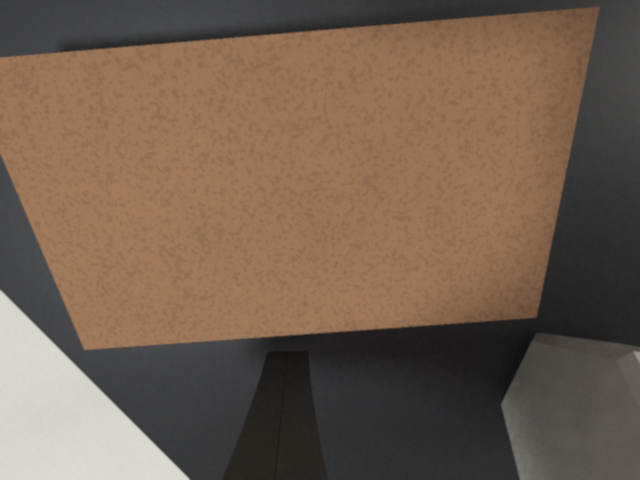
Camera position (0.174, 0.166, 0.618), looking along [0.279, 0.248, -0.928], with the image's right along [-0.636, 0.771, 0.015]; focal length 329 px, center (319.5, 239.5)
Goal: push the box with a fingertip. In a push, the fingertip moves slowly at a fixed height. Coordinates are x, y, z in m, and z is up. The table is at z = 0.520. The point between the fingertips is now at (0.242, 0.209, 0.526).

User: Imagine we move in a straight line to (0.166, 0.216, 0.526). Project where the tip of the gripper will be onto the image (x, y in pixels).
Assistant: (468, 204)

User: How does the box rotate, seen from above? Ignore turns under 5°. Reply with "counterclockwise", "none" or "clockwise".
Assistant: counterclockwise
